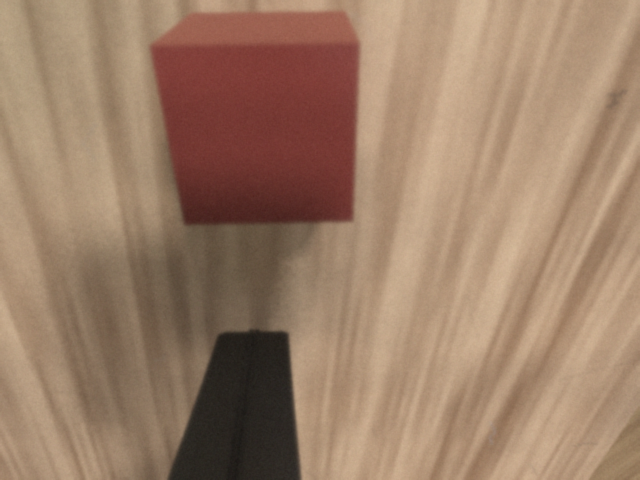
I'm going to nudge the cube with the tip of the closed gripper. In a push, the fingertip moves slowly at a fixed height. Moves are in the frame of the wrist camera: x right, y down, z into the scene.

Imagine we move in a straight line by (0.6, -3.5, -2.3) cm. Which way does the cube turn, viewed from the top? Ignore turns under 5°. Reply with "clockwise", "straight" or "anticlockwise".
straight

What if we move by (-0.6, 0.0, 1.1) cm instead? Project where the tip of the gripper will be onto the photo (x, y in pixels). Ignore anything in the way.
(238, 332)

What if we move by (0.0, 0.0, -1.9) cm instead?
(243, 364)
